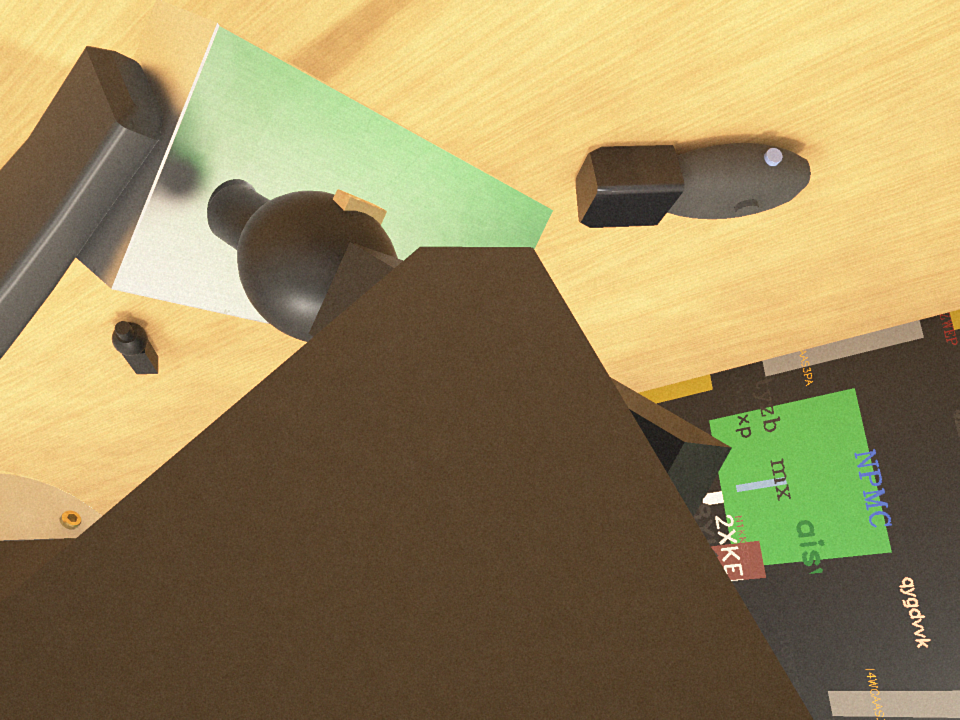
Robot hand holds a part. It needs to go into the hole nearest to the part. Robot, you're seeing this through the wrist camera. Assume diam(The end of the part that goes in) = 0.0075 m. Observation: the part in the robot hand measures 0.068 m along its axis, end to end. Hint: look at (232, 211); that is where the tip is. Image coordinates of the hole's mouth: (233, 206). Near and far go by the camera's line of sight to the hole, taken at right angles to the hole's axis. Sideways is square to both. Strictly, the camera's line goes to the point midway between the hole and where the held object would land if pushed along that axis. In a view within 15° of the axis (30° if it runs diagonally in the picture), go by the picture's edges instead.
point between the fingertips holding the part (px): (477, 352)
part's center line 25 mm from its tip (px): (354, 290)
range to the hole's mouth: 12.1 cm
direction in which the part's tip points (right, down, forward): [-0.71, -0.45, 0.55]
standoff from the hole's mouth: 6 mm
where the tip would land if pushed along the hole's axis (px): (207, 195)
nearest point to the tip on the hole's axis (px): (258, 222)
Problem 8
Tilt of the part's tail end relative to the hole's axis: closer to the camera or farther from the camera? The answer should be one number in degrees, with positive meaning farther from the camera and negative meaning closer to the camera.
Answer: +2
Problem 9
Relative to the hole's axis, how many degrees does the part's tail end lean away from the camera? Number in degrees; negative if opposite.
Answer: +2
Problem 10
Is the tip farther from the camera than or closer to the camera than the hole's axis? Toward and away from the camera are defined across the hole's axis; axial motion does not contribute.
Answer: closer
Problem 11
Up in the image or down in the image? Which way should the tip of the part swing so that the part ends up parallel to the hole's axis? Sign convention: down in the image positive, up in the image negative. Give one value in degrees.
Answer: 0
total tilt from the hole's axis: 2 deg
